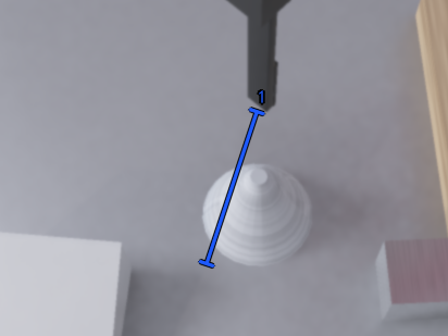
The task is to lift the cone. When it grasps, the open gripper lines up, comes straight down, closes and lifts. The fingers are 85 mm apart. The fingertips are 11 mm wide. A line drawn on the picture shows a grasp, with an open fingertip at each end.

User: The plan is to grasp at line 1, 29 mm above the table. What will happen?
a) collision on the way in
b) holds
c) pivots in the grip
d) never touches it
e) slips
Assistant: e
